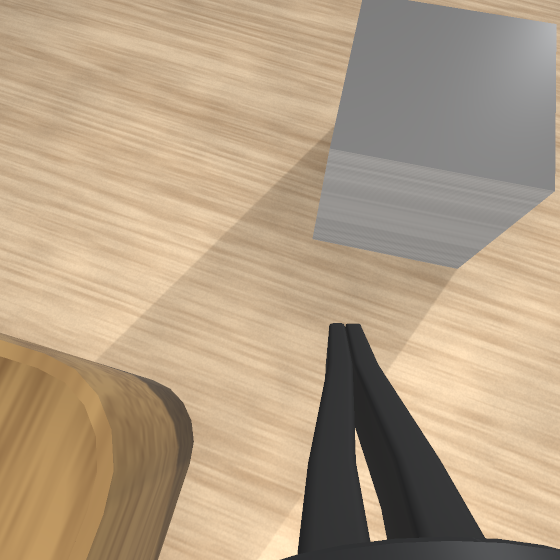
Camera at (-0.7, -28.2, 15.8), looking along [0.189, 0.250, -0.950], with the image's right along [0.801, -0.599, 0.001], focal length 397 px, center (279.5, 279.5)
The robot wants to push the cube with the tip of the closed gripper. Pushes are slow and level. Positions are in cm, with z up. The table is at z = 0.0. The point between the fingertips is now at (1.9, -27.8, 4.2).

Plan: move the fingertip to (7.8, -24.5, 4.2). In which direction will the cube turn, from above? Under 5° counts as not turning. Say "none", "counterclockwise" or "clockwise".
none

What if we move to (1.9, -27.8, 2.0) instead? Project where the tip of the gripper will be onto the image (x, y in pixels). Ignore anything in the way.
(332, 355)

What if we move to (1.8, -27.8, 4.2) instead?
(339, 348)
